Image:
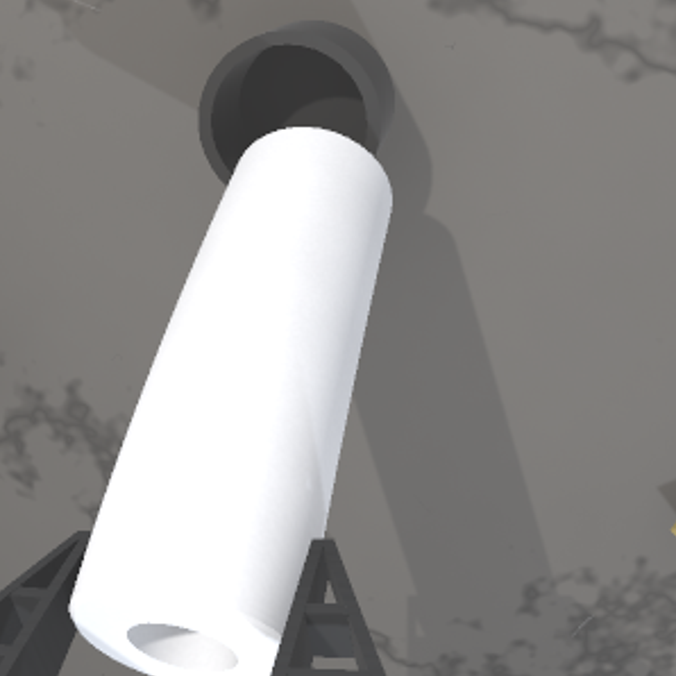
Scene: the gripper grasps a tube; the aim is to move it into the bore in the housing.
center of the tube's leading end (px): [312, 194]
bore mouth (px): [287, 123]
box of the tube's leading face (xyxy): [234, 127, 392, 254]
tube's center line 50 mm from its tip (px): [254, 374]
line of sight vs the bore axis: 18°
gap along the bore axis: 6.3 mm
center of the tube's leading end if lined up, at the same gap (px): [280, 129]
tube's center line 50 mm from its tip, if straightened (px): [250, 283]
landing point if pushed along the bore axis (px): [318, 186]

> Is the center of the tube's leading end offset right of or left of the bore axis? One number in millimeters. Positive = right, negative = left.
5.7

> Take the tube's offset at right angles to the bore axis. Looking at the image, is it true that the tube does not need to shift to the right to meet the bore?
Yes

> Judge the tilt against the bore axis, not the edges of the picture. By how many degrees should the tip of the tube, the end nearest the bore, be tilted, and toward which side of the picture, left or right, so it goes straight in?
3° to the left

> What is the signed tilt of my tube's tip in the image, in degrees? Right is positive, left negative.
3°

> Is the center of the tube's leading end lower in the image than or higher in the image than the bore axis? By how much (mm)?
lower, 14.2 mm

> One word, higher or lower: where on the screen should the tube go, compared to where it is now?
higher

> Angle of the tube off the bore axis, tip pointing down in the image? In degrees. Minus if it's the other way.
-21

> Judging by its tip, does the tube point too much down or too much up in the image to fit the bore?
up
